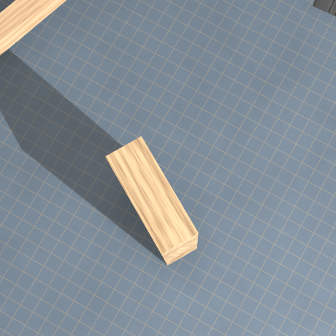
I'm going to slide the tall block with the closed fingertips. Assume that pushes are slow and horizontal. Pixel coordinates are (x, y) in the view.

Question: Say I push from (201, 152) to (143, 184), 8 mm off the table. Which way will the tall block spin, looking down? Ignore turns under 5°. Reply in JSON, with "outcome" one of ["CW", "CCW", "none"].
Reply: {"outcome": "CCW"}
